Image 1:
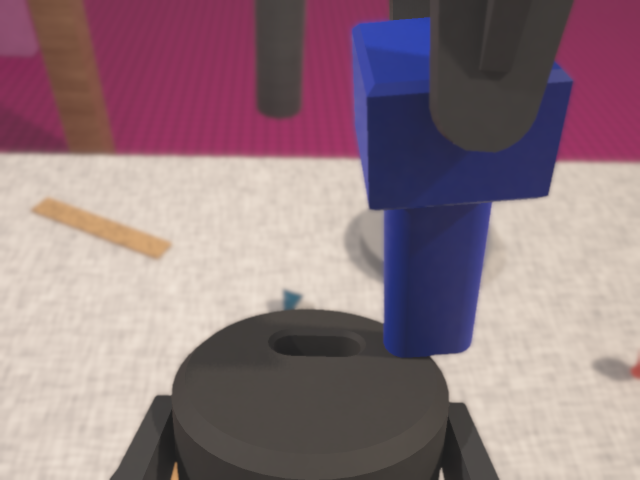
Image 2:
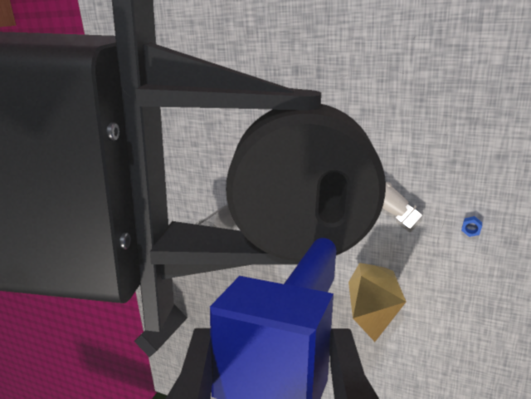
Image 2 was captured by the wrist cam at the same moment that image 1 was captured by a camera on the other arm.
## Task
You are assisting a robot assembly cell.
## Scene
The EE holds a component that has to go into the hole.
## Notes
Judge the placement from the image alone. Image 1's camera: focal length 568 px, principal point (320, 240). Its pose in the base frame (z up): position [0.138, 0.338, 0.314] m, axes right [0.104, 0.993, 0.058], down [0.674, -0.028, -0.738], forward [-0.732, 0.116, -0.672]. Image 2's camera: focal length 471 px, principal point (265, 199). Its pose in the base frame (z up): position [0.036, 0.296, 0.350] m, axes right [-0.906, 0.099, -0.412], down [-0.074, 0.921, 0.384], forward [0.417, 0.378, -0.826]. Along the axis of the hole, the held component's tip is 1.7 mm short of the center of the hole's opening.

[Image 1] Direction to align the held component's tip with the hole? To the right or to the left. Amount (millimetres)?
19.7 mm left
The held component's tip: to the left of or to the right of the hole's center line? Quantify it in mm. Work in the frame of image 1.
19.7 mm right
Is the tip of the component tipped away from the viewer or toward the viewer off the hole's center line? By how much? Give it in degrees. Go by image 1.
18° away
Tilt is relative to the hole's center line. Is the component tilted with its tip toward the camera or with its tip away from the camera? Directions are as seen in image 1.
It's tilted 18° with its tip away from the camera.
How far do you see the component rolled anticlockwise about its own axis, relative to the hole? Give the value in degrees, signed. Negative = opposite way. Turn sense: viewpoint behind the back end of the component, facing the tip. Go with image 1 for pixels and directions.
1
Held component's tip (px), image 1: (427, 340)
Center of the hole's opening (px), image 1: (317, 342)
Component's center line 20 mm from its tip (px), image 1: (433, 255)
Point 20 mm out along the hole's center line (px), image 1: (320, 239)
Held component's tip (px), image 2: (323, 262)
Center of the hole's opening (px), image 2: (332, 199)
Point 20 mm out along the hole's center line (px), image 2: (339, 231)
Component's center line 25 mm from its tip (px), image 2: (299, 301)
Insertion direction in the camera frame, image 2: [0.05, -0.40, 0.92]
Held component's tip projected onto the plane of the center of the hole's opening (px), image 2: (323, 259)
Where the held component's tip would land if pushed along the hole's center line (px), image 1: (426, 349)
